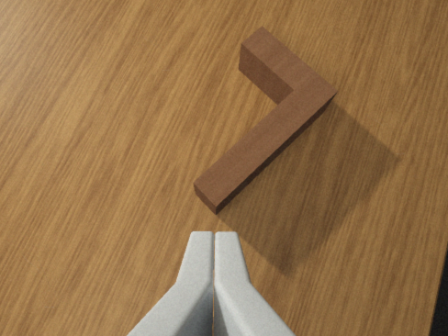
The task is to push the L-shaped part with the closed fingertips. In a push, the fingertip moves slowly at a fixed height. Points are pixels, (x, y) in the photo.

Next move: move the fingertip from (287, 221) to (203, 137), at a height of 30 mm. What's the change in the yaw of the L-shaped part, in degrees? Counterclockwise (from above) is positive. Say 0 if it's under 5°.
-34
